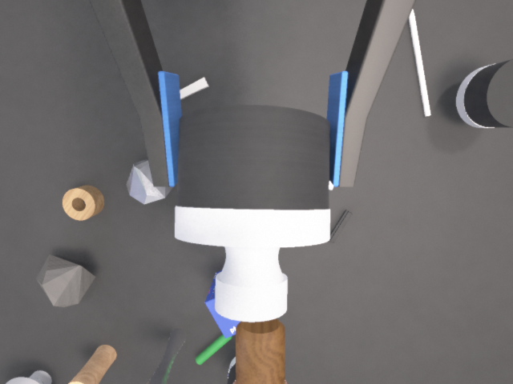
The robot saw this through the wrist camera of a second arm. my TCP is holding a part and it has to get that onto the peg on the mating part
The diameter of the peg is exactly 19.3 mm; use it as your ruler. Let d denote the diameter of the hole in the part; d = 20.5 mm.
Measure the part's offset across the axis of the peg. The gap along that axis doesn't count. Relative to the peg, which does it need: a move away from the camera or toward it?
away

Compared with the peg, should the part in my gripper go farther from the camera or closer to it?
It should go farther from the camera.

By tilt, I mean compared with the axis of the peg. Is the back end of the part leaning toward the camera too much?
No

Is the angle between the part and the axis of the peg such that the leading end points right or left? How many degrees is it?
1° left

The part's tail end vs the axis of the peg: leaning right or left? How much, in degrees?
1° right
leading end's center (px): [251, 307]
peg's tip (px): [260, 323]
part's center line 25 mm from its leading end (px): [252, 233]
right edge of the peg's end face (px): [279, 323]
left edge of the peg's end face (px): [240, 323]
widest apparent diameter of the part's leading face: 72 px
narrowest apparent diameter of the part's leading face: 26 px
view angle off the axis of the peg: 63°
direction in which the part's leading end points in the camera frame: [-0.02, 1.00, -0.02]
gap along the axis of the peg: 13.4 mm
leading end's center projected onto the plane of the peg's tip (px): [251, 346]
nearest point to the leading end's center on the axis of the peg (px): [260, 289]
